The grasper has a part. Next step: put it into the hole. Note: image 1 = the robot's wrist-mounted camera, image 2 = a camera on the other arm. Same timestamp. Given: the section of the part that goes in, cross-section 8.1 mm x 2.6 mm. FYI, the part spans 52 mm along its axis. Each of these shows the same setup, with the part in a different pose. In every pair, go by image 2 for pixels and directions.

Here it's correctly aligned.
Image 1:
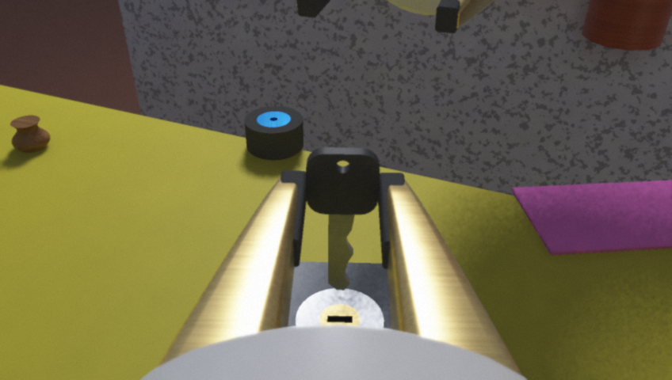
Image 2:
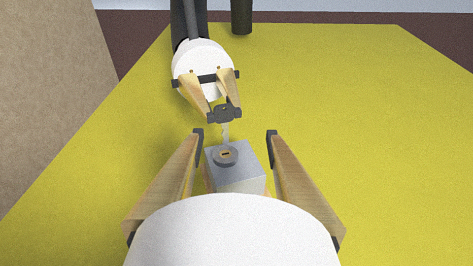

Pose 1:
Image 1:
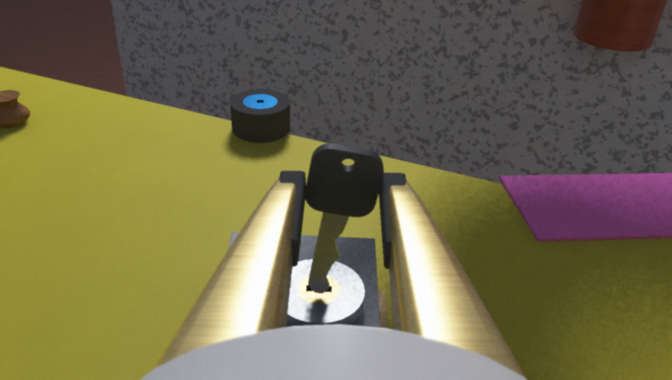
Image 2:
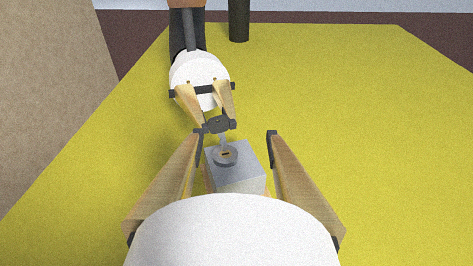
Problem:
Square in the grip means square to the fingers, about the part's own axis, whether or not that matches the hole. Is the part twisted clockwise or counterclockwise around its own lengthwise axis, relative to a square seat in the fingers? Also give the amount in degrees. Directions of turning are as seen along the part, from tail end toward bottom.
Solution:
0°
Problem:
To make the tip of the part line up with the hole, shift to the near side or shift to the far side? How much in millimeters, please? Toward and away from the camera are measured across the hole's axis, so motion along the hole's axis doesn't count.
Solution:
3 mm to the near side
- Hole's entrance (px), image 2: [225, 153]
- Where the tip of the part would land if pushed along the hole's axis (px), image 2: [224, 151]

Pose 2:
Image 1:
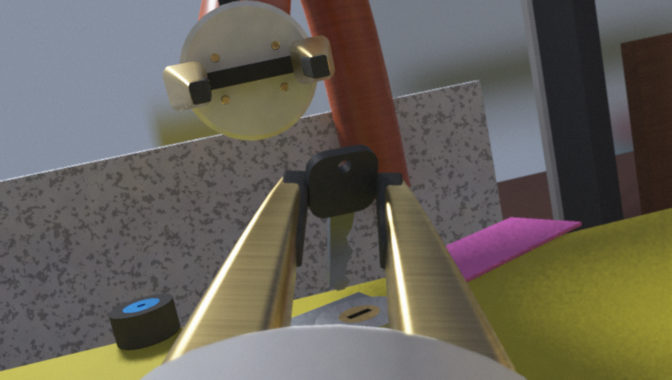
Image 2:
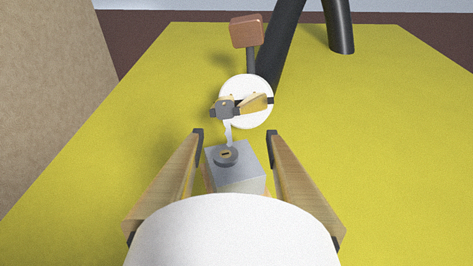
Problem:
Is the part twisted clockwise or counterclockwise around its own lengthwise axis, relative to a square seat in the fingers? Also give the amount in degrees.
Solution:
22° counterclockwise
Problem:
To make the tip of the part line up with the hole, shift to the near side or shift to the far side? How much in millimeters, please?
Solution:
1 mm to the near side
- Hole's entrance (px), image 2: [225, 153]
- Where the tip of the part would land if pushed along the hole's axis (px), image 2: [229, 153]
